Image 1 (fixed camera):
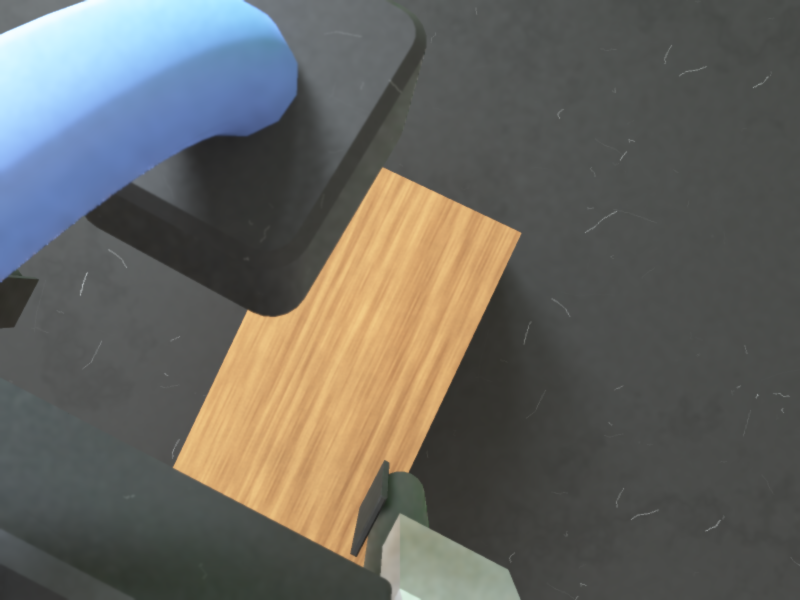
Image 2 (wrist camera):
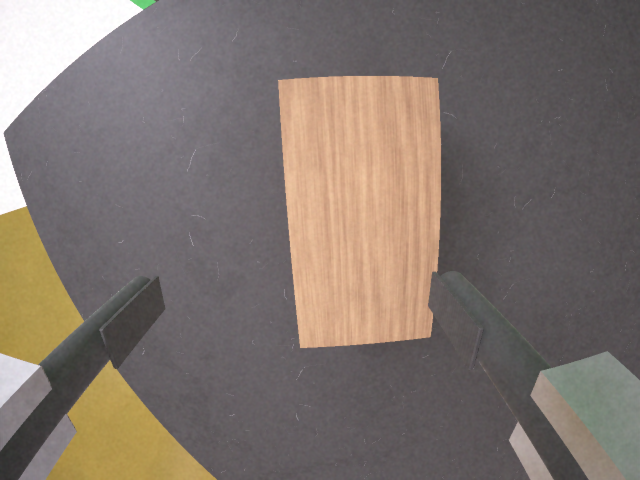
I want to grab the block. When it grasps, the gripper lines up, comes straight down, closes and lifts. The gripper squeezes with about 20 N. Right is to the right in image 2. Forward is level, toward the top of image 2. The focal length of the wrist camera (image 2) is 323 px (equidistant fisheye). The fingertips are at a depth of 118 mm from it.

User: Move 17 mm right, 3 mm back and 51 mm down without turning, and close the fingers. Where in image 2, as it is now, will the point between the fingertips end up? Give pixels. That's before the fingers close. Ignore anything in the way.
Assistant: [331, 255]

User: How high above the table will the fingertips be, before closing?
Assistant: 24 mm

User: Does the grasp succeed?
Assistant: Yes

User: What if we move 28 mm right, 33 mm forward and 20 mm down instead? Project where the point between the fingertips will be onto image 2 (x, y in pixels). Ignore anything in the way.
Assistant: [363, 196]

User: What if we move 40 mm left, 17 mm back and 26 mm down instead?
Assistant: [214, 299]
